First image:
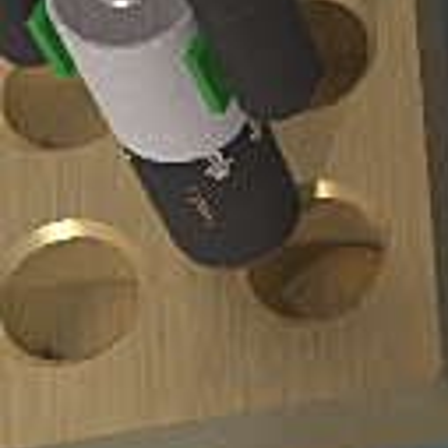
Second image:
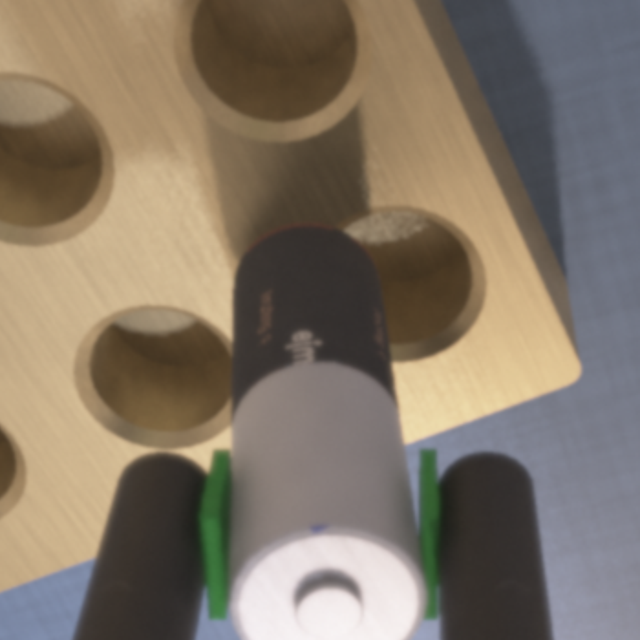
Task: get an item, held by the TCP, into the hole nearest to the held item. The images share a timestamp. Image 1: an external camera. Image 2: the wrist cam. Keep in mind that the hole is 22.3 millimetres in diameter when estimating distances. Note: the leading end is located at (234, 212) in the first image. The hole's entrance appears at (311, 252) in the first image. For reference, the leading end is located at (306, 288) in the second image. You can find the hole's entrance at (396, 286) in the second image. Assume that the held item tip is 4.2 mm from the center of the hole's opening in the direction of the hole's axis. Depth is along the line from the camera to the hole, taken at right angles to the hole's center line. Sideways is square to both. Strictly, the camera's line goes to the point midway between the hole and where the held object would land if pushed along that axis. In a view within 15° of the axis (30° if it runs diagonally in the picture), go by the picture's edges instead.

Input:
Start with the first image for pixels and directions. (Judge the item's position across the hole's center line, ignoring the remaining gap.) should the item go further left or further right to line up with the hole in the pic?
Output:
further right
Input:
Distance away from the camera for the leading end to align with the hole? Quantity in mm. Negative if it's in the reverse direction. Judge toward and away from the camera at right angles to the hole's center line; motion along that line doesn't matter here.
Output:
-11.3
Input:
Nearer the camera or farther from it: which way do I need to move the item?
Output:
Nearer the camera.
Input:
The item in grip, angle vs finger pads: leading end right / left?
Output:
left
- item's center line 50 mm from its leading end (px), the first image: (159, 58)
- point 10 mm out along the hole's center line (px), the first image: (293, 225)
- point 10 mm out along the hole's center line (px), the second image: (396, 322)
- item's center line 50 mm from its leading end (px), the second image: (321, 494)
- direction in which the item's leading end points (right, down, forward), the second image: [-0.08, -0.57, 0.82]
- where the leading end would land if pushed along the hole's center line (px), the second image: (308, 273)
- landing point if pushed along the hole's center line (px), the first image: (242, 224)
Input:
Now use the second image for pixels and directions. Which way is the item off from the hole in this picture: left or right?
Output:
left
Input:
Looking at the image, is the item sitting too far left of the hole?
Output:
Yes
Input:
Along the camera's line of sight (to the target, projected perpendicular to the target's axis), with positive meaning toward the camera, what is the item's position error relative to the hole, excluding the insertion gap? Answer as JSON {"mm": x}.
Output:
{"mm": 1.3}
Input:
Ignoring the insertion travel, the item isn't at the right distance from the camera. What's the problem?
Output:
It's too close to the camera.
